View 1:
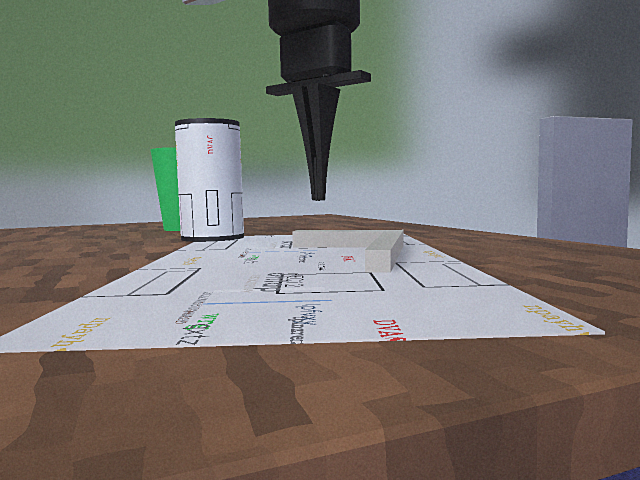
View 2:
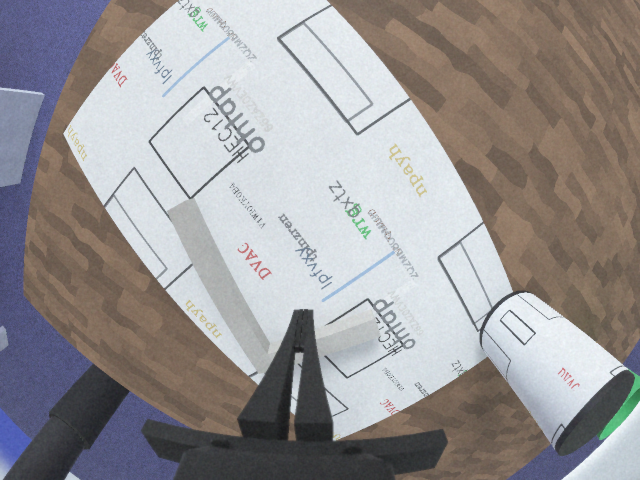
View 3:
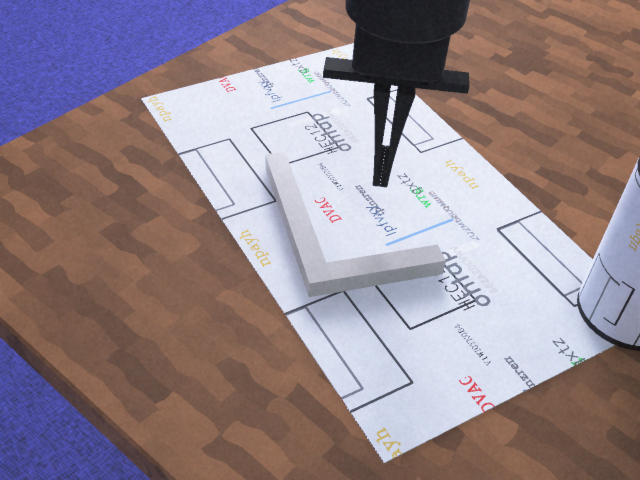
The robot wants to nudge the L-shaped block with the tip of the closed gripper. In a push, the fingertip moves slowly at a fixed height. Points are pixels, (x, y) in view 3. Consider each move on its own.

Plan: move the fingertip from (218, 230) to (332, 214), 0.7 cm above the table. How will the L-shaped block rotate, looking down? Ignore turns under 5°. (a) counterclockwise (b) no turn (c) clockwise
c

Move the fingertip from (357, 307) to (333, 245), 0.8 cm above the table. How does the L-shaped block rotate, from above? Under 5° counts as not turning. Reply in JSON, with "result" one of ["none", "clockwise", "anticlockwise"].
{"result": "none"}

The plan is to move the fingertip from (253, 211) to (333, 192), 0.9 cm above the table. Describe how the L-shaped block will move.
It slides, and turns clockwise by about 30° (seen from above).
